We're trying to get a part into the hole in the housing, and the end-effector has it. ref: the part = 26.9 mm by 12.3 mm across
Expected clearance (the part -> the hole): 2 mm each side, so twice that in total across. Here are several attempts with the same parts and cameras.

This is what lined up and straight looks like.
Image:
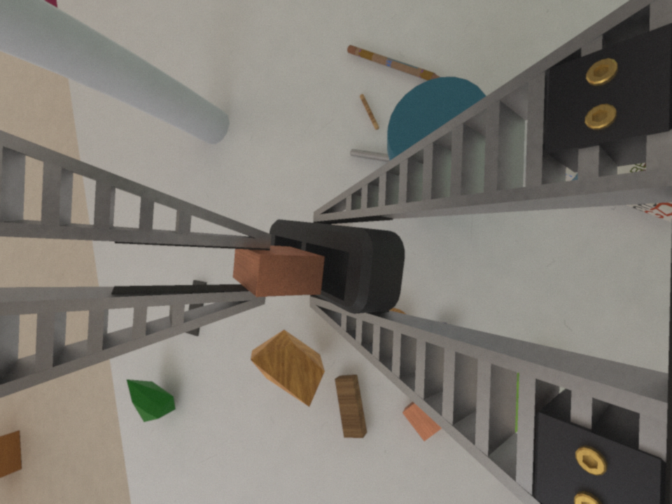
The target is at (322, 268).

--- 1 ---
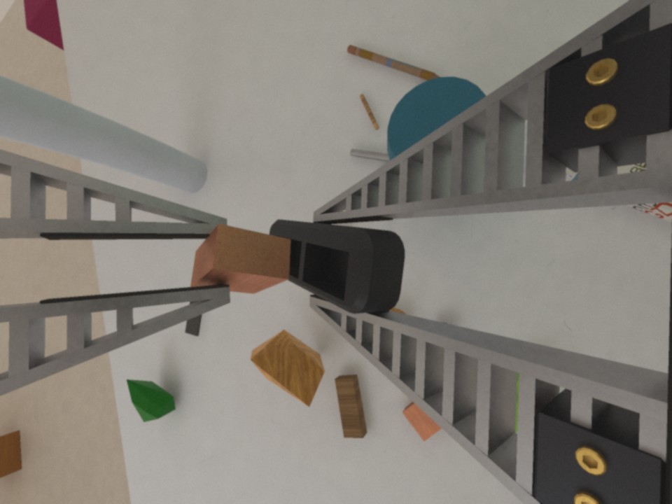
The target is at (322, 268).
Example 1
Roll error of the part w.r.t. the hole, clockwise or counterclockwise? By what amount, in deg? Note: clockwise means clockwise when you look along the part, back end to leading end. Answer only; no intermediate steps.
Counterclockwise, 23°
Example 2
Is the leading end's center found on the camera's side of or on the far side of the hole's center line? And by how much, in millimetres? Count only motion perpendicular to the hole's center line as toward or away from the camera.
Camera's side, 2.0 mm

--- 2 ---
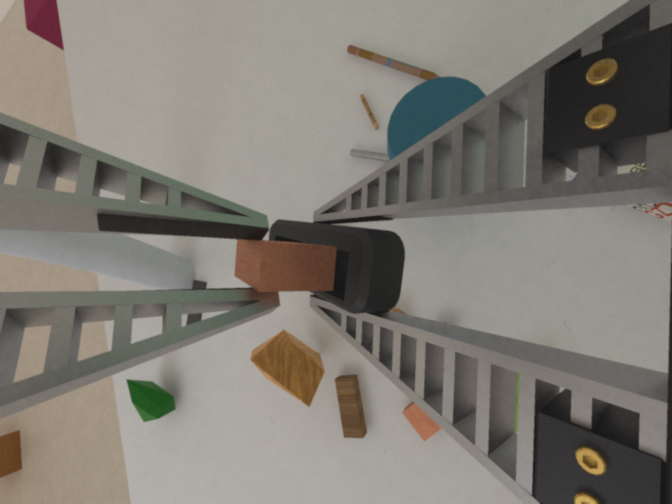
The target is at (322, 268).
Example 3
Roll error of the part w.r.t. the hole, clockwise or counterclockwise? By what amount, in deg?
Counterclockwise, 3°
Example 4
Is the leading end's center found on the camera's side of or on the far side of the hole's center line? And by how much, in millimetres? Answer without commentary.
Camera's side, 12.4 mm

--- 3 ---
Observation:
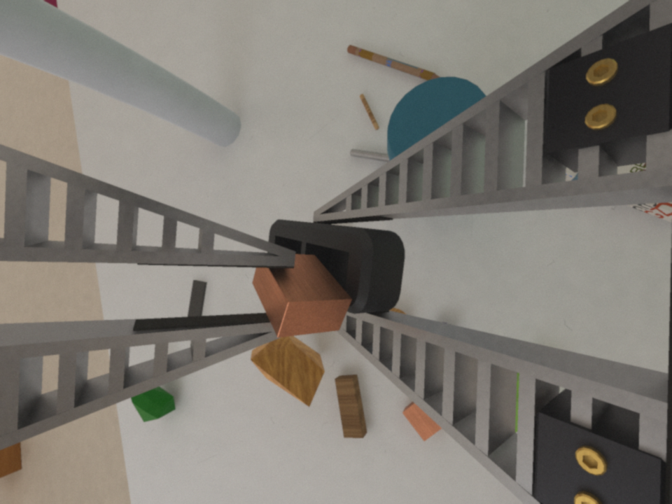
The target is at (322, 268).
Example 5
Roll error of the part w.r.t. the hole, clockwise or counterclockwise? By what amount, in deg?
Clockwise, 22°
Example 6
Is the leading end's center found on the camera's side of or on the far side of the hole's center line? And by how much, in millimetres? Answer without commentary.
Camera's side, 6.7 mm

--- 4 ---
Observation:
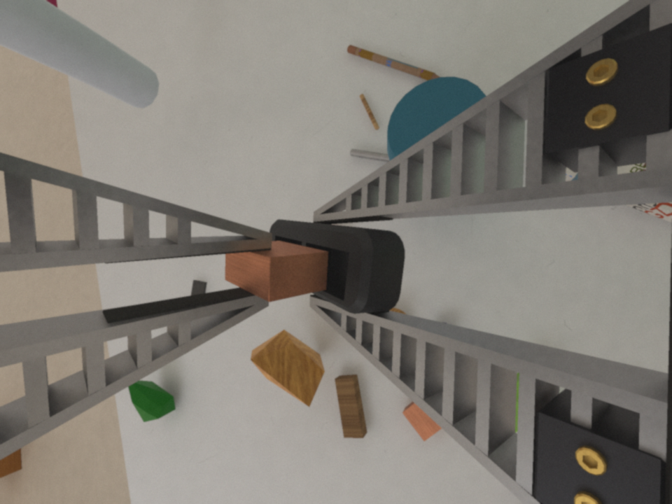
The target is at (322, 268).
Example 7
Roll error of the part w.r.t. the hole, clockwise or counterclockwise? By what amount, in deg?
Clockwise, 1°
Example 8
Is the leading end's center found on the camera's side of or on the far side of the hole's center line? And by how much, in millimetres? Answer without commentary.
Camera's side, 2.1 mm

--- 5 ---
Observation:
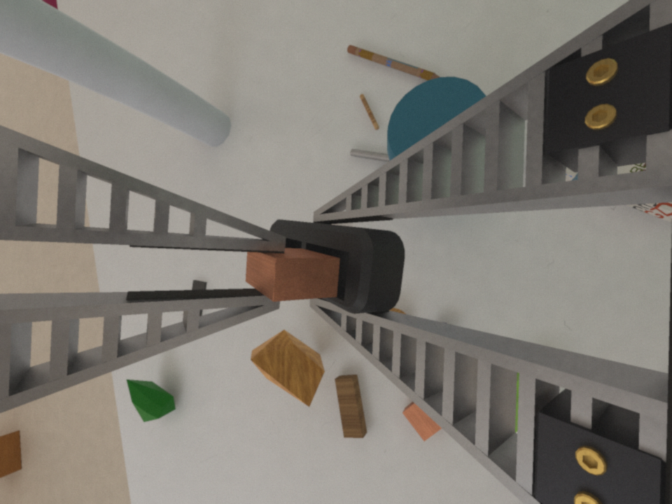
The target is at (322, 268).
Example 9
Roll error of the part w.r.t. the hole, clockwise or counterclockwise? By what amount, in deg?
Counterclockwise, 1°
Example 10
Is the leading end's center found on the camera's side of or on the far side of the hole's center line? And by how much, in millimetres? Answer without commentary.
Camera's side, 4.1 mm

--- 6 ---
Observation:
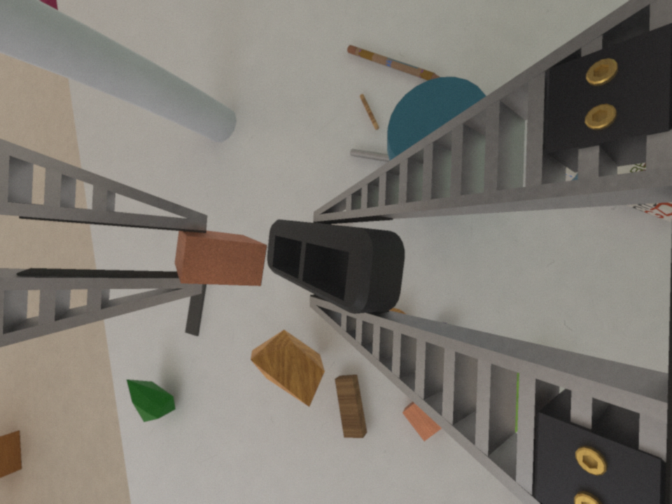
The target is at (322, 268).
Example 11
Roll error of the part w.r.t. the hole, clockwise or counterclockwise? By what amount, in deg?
Clockwise, 1°
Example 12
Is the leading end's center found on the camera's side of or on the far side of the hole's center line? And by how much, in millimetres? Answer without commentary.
Far side, 1.7 mm

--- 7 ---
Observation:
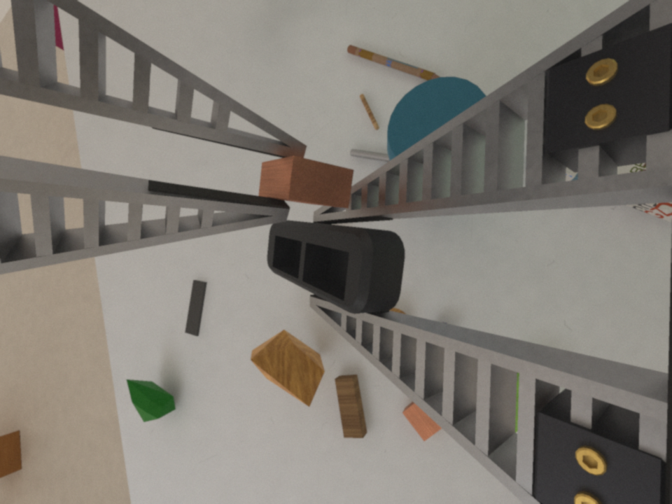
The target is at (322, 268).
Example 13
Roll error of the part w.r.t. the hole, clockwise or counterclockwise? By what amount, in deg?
Clockwise, 3°
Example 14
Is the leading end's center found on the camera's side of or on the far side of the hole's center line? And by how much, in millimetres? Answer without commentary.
Camera's side, 2.0 mm
